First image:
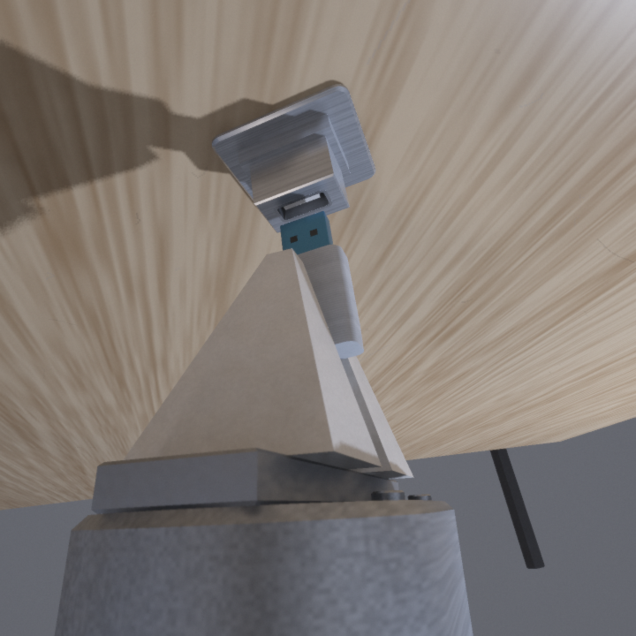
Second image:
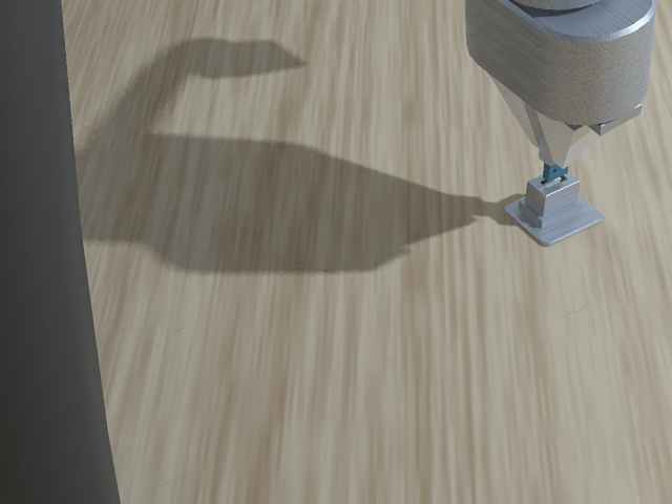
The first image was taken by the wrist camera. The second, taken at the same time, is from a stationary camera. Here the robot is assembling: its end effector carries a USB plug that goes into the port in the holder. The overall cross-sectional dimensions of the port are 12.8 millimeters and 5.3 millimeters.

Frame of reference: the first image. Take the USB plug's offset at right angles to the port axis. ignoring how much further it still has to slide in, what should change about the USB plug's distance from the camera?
make it closer
